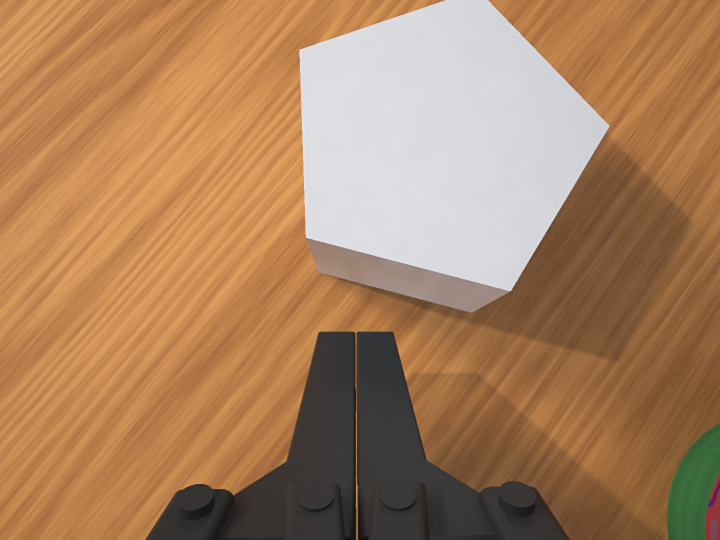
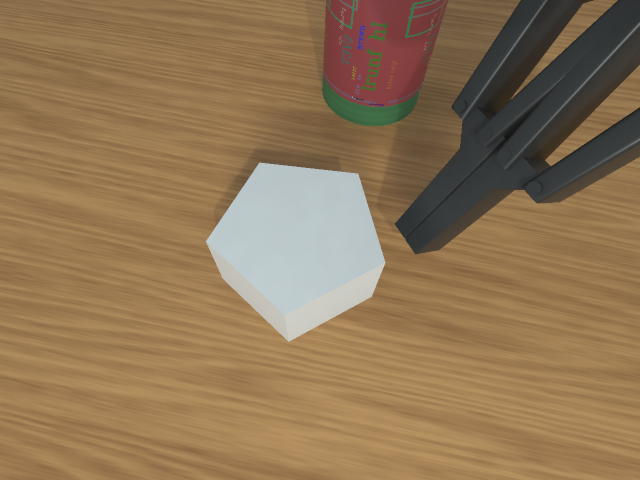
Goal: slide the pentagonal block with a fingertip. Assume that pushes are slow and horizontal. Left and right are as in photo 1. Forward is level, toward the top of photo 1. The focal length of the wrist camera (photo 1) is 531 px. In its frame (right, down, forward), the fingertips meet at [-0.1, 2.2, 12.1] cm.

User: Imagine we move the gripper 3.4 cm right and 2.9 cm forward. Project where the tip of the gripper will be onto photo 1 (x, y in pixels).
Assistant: [498, 244]

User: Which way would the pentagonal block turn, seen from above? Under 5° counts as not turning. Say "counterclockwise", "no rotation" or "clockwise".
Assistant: counterclockwise

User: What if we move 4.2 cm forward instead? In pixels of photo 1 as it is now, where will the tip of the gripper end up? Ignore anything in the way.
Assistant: [356, 191]

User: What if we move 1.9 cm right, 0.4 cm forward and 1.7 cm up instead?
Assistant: [453, 347]

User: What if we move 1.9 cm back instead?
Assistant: [355, 457]

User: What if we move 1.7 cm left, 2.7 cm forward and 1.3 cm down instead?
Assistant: [289, 264]

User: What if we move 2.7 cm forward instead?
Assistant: [356, 251]
